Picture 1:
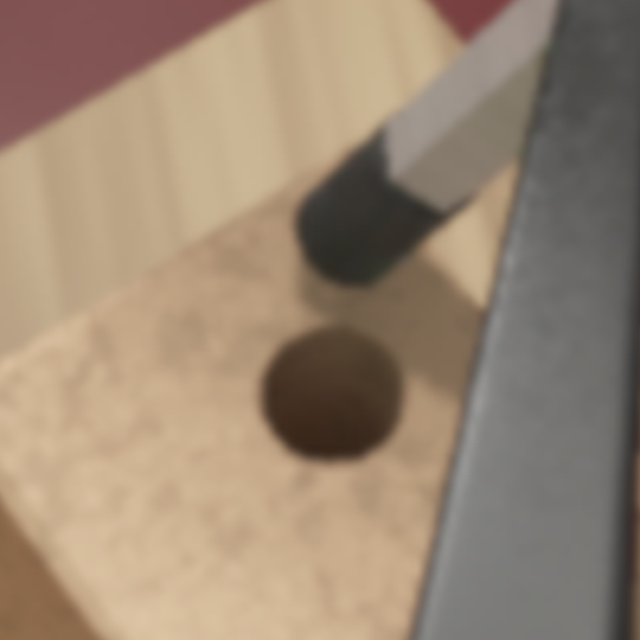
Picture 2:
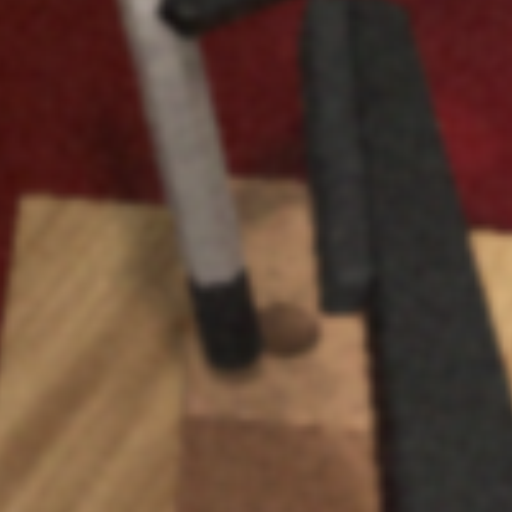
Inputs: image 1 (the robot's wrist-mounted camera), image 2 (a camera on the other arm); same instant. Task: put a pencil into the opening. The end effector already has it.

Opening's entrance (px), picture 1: (333, 394)
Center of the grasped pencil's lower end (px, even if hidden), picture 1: (340, 239)
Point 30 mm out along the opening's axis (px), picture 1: (387, 200)
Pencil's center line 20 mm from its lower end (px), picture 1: (478, 118)
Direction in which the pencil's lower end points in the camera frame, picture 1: [-0.56, 0.48, 0.68]
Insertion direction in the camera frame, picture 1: [-0.26, 0.54, 0.80]
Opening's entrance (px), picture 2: (283, 330)
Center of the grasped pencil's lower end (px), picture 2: (236, 358)
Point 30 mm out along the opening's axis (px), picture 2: (303, 167)
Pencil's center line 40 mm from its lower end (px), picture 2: (174, 92)
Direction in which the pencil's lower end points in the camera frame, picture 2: [0.24, 0.85, 0.48]
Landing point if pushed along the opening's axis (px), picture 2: (234, 372)
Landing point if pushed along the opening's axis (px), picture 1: (336, 256)
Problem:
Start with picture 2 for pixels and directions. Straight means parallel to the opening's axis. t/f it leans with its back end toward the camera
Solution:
false
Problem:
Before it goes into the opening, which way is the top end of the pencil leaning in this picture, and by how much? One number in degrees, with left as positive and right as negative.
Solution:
15°
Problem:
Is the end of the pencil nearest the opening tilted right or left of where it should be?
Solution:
right
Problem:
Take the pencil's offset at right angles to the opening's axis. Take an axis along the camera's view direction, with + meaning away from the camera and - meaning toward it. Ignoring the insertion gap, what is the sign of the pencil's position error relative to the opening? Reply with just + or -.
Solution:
-
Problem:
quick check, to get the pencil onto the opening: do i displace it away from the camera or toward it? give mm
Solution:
away from the camera, 8.2 mm
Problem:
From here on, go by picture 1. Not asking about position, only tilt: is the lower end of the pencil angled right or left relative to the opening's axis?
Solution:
Left
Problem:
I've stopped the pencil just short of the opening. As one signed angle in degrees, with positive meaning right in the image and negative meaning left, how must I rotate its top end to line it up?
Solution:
-19°
